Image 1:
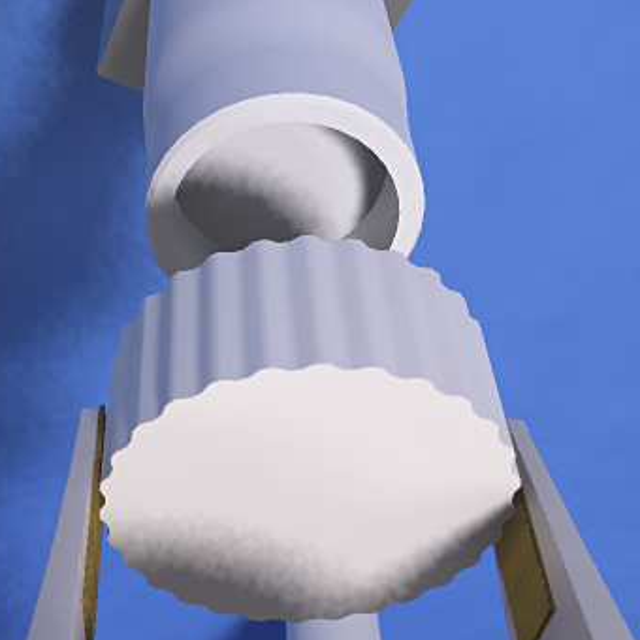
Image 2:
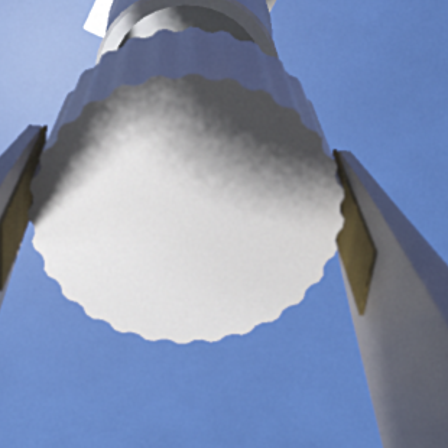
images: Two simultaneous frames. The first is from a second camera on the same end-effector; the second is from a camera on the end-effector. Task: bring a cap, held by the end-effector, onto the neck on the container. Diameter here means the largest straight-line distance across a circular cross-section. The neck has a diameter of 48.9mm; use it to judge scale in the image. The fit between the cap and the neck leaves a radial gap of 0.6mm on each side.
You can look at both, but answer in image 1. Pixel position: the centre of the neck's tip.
(283, 224)

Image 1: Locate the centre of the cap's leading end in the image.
(295, 387)

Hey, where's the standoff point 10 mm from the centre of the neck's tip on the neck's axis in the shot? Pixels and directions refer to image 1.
(287, 260)

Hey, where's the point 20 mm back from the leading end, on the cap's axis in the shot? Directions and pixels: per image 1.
(304, 492)

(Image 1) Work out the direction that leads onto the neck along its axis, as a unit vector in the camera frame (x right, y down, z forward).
[0.00, -0.75, 0.66]

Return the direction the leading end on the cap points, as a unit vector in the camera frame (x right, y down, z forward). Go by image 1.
[0.00, -0.75, 0.66]

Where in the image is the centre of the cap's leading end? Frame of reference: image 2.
(188, 153)

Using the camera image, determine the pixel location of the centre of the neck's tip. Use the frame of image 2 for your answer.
(187, 78)

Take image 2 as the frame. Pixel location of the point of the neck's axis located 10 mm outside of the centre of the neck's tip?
(187, 93)

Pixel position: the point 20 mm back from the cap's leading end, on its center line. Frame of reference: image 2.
(187, 207)

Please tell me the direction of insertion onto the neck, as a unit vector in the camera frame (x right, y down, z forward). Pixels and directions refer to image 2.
[-0.03, -0.34, 0.94]

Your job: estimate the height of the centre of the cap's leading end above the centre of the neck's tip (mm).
40.0 mm

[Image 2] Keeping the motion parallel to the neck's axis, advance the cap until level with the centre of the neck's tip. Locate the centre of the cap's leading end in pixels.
(189, 78)

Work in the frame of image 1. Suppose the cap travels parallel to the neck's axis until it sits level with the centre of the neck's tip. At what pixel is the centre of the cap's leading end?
(280, 224)

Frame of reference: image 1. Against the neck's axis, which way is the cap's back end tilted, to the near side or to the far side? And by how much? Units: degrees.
0 degrees

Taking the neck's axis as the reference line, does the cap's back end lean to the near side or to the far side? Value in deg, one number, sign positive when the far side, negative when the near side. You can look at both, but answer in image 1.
0
